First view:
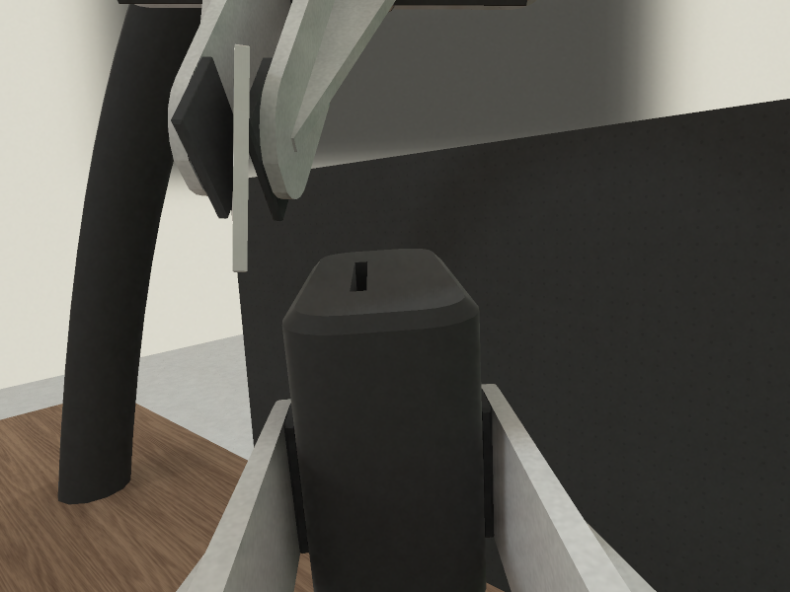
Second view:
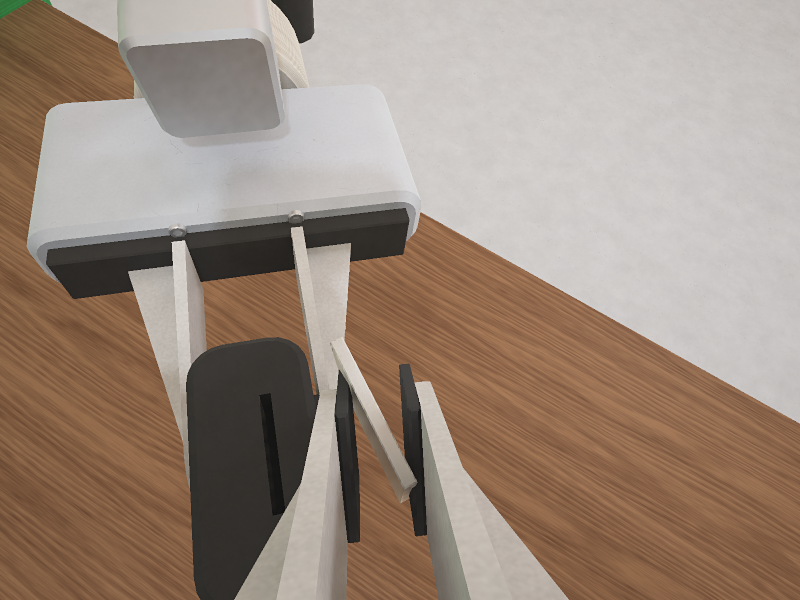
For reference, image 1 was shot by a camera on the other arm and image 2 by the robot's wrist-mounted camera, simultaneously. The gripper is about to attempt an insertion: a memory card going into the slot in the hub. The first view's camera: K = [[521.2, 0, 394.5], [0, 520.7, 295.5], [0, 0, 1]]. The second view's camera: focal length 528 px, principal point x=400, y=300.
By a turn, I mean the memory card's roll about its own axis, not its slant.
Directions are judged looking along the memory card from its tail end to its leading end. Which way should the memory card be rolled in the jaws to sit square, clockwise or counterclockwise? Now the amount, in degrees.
clockwise, 23 deg
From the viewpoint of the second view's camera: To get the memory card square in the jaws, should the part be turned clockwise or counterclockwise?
clockwise
